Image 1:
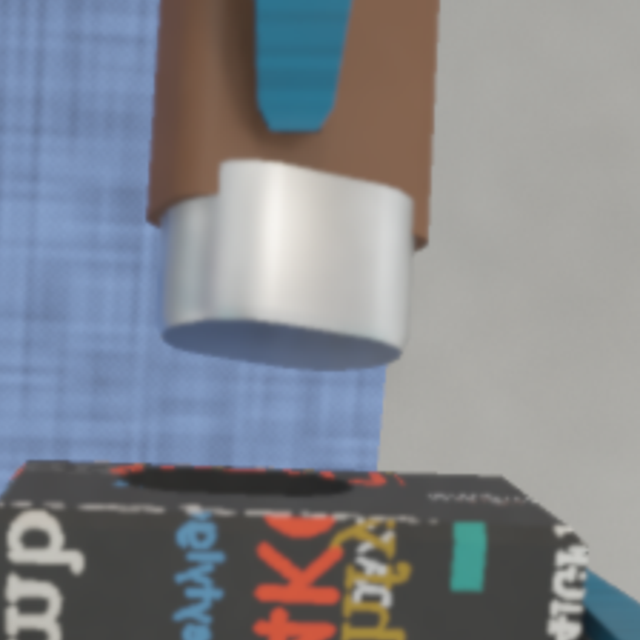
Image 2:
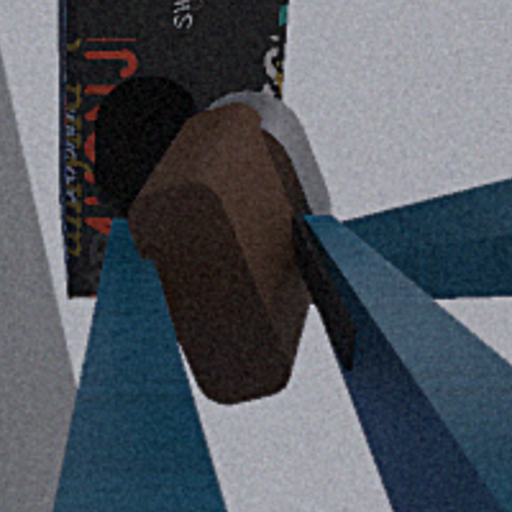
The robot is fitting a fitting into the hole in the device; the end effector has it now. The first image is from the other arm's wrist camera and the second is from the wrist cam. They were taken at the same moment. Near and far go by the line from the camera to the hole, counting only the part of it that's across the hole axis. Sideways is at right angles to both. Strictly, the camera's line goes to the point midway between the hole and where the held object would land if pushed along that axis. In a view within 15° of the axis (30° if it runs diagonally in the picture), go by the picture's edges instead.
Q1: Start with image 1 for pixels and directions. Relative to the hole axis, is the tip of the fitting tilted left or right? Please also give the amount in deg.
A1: 0 degrees

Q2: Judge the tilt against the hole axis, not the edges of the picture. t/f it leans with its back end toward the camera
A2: false

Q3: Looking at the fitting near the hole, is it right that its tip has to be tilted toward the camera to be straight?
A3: No

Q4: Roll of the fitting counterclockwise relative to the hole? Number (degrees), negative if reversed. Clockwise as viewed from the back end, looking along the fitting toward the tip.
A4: +24

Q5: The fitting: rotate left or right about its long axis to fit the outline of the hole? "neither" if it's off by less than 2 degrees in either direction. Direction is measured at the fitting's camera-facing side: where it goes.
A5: left

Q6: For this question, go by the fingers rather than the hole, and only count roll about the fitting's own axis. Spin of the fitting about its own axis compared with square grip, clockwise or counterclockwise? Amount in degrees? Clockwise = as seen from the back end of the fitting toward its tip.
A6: counterclockwise, 24 degrees

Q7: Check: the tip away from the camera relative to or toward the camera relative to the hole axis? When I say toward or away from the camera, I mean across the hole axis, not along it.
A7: toward

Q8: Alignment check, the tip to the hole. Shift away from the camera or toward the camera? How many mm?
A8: away, 14.3 mm
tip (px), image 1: (281, 346)
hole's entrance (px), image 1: (234, 481)
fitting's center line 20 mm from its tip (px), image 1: (292, 140)
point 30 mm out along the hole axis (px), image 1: (249, 190)
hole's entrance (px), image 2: (147, 155)
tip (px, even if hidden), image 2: (263, 173)
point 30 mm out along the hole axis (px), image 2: (169, 239)
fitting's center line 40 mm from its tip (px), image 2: (209, 296)
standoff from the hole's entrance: 15.5 mm
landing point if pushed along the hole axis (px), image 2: (244, 134)
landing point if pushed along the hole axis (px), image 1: (271, 507)

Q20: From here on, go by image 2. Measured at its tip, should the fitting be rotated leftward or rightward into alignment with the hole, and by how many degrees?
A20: Leftward, 17°

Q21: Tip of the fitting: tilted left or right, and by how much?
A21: Right by 17°
